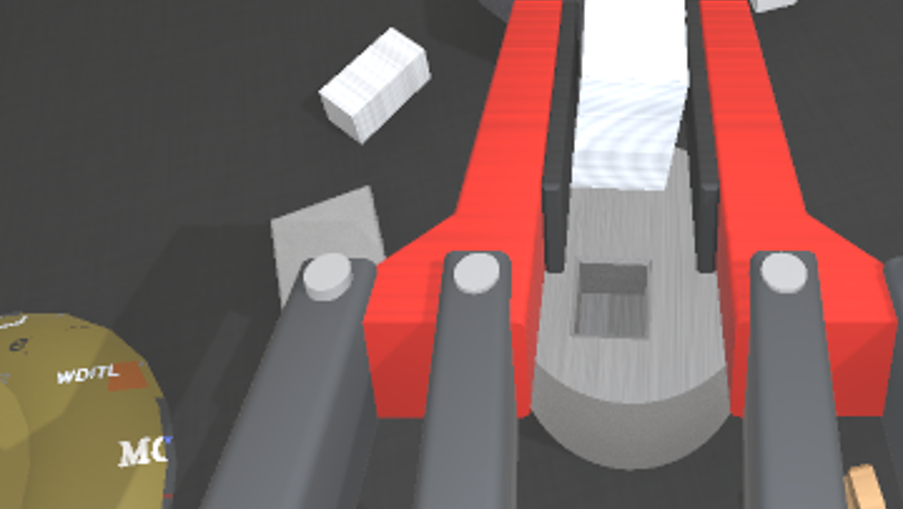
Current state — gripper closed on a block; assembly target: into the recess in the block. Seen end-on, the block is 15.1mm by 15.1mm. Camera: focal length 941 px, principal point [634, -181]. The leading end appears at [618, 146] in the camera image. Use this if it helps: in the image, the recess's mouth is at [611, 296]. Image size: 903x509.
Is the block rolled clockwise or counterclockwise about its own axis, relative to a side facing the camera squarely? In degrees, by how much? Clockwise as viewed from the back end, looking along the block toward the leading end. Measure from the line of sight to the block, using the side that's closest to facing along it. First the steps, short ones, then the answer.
Across its leading end, its midline runs from [572, 144] to [663, 148]
Square to the camera, that would run from [573, 138] to [662, 153]
So it's rolled about 7° counterclockwise
Final answer: 7 deg counterclockwise
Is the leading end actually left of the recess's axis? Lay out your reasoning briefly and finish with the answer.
Leading end at [618, 146], recess at [611, 296]
Gap along the axis ≈ 79.8 mm
Pushed straight in, it lands at [621, 345]
Its miss has a component of 8.4 px right
Scale that way ≈ 4.46 px/mm
Offset = 8.4 / 4.46 = 1.9 mm
Final answer: no
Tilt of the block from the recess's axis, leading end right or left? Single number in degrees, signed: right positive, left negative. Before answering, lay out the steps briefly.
Leading end at [618, 146]
30 mm back along its center line: [635, 34]
If it were straight, that would be at [616, 33]
The difference has a component of 19.2 px right
At about 6.86 px/mm, that's 19.2 / 6.86 = 2.8 mm
Its back end leans asin(2.8 / 30) = 5° that way, so its leading end points left
Final answer: -5
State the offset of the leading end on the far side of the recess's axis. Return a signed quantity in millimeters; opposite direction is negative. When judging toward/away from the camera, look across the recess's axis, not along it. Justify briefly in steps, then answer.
Leading end at [618, 146], recess at [611, 296]
Gap along the axis ≈ 79.8 mm
Pushed straight in, it lands at [621, 345]
Its miss has a component of 49.2 px towards the camera
Scale that way ≈ 4.66 px/mm
Offset = 49.2 / 4.66 = 10.6 mm
Final answer: -10.6
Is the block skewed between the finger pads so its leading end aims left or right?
left
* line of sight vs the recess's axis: 24 deg
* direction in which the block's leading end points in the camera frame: [-0.10, 0.77, 0.64]
